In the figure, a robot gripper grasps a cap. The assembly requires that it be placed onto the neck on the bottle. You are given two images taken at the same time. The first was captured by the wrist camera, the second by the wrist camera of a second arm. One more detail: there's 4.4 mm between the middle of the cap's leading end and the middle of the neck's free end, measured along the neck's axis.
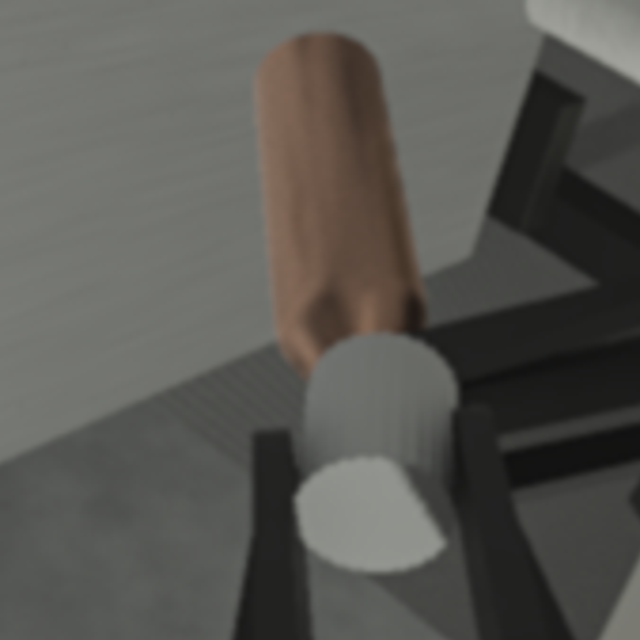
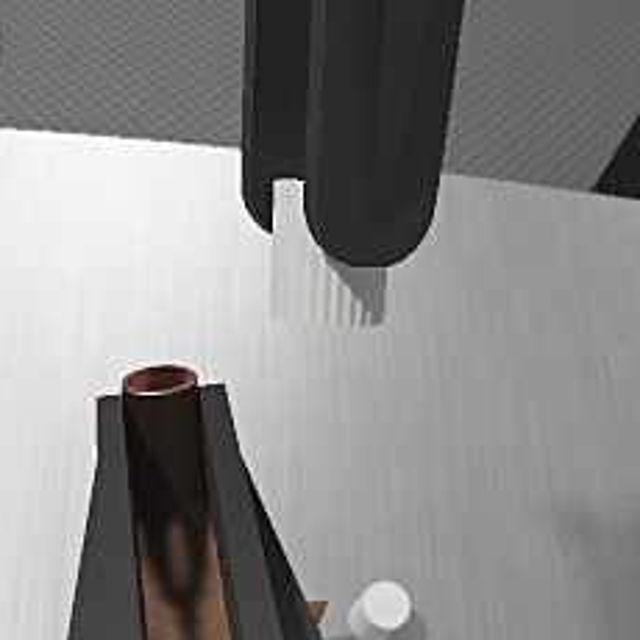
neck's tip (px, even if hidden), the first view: (378, 497)
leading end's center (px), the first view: (382, 390)
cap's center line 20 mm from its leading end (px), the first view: (375, 499)
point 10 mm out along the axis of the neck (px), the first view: (387, 553)
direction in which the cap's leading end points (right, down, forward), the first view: [-0.02, -0.62, 0.79]
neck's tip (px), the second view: (158, 378)
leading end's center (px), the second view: (326, 319)
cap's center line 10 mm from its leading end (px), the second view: (329, 260)
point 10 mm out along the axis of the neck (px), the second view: (152, 319)
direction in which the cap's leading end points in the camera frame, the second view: [-0.03, 0.99, 0.13]
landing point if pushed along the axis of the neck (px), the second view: (327, 344)
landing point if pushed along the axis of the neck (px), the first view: (378, 365)
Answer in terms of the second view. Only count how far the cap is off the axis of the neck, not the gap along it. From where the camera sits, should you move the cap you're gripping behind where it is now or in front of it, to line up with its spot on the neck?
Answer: In front
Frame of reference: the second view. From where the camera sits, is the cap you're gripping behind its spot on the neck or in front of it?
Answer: Behind
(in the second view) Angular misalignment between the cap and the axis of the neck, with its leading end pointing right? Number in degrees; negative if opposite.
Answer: -5.9
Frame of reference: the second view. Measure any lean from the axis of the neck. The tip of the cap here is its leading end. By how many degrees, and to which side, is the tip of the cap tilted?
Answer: 5.9° to the left
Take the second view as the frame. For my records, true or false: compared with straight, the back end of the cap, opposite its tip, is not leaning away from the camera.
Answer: False
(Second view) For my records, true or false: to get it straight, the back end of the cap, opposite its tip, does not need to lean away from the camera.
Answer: True
